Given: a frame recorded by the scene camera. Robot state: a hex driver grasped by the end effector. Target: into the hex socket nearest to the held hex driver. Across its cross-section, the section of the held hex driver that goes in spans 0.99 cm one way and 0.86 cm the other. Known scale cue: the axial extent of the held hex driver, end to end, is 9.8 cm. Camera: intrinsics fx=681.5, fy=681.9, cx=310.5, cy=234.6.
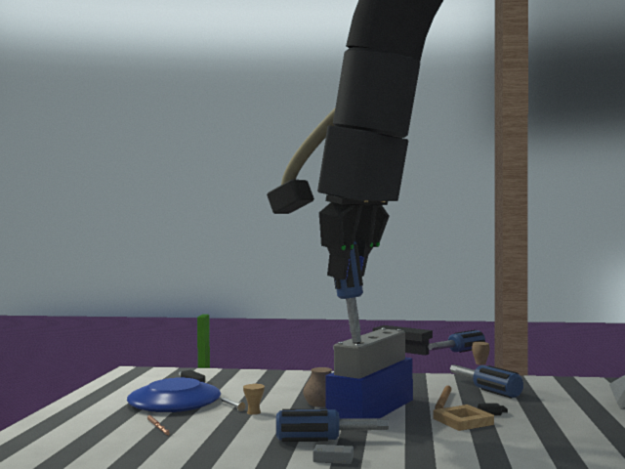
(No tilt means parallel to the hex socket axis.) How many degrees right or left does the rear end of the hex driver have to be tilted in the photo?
8° right.
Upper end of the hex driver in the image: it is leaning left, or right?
left
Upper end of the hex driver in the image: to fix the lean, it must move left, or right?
right
